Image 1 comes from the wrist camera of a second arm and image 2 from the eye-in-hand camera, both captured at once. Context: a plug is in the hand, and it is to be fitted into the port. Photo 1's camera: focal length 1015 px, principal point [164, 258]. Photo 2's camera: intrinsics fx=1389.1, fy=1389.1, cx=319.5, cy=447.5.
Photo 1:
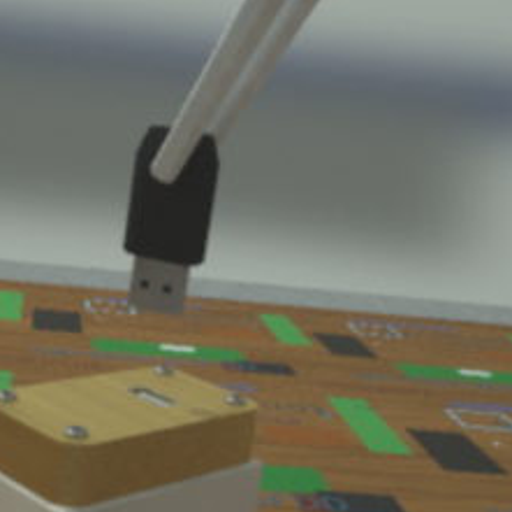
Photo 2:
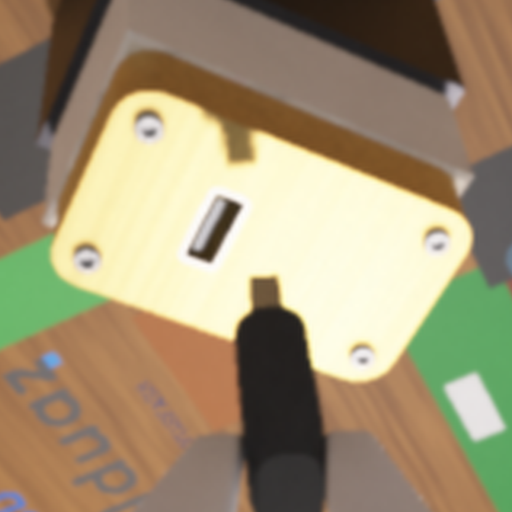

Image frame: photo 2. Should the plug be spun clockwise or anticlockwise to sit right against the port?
clockwise
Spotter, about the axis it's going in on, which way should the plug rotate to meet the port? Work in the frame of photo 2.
Clockwise
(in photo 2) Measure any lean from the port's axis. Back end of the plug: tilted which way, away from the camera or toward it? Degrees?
Toward the camera, 2°
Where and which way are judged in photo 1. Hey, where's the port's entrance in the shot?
[151, 396]
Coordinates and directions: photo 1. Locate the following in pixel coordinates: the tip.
[155, 309]
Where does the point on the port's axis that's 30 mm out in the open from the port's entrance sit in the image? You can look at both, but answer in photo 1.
[166, 269]
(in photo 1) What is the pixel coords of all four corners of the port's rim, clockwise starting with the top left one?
[125, 389], [141, 386], [178, 402], [162, 405]
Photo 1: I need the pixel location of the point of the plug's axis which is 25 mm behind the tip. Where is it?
[171, 199]
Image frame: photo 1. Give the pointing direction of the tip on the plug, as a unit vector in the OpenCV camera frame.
[-0.15, 0.97, 0.20]
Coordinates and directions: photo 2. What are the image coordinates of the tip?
[265, 310]
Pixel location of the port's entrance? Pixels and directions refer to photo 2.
[214, 229]
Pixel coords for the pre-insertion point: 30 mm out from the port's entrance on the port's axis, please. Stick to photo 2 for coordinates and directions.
[220, 351]
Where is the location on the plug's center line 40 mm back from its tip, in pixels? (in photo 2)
[290, 498]
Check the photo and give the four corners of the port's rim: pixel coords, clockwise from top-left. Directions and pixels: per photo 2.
[215, 191], [247, 203], [212, 267], [181, 255]
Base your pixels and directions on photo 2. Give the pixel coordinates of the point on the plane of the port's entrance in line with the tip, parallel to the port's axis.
[257, 224]
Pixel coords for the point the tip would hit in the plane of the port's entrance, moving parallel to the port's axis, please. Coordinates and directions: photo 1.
[144, 404]
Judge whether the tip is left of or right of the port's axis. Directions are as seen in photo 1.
left
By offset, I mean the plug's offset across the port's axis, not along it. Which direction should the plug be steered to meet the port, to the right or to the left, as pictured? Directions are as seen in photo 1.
It should be steered to the right.
